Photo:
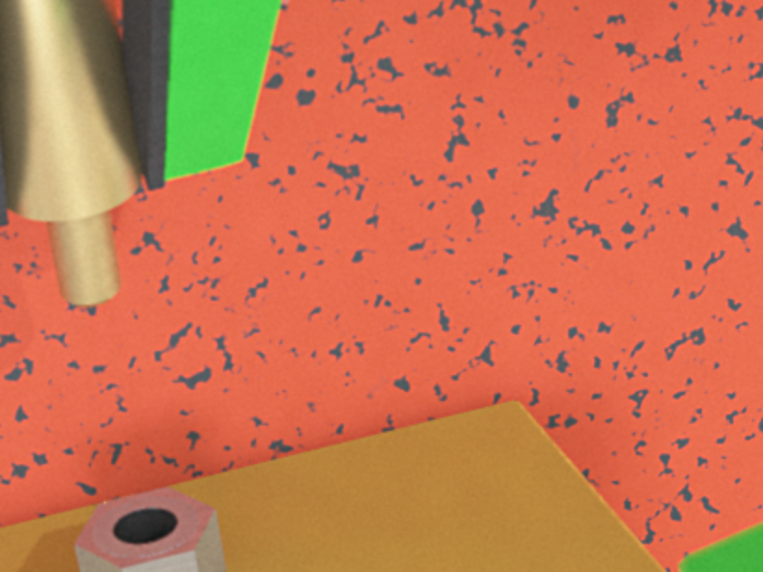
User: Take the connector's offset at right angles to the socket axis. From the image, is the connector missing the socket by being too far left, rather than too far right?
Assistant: Yes

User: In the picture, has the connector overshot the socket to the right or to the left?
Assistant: It has overshot to the left.

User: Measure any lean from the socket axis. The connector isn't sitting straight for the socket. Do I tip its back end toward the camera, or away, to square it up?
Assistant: Away

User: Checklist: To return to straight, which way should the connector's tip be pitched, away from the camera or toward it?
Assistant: The tip should be pitched 7° toward the camera.

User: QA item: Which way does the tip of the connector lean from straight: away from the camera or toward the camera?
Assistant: The tip leans 7° away from the camera.

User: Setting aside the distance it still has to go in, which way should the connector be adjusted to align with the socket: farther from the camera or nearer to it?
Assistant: Nearer
